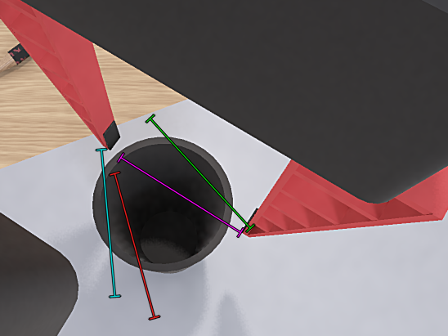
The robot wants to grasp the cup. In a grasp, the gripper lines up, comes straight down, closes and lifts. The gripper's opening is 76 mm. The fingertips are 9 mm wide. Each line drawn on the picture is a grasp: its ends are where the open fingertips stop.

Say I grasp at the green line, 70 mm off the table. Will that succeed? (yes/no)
no
